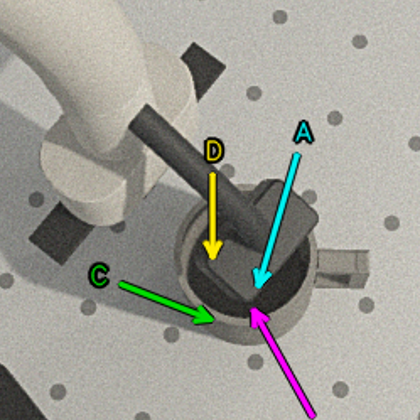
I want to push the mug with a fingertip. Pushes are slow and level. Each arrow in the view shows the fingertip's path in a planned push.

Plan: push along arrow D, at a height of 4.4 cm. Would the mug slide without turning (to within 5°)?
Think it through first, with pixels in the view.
The push goes from (212, 174) to (212, 256).
In the view, it goes mostly down.
The center of mass is at (259, 270).
The push's line passes left of the center of mass.
Pushing down, left of the center of mass, turns it counterclockwise.
Answer: No.
